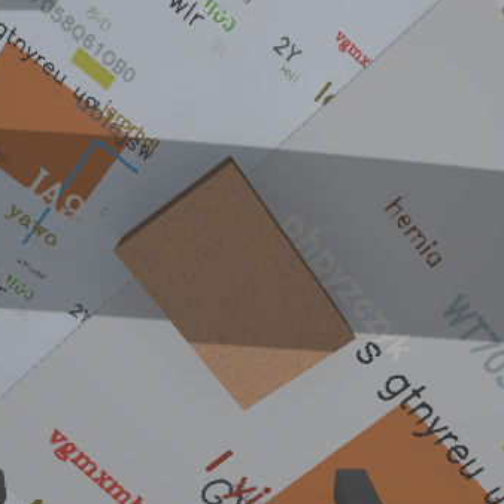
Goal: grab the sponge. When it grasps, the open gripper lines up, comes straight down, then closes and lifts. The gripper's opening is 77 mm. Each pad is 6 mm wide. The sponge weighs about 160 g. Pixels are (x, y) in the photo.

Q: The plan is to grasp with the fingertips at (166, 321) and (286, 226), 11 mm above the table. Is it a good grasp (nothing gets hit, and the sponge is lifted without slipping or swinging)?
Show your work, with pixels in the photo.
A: Way in: clear.
The fingers overlap it by 18 mm from their tips.
Width at the pads: 67 mm
Once gripped, the pads press on it head-on.
Weight: about 160 g
Center of mass: (237, 286), 8 mm horizontally from the middle of where it's gripped
The pads can hold that.
Answer: Yes
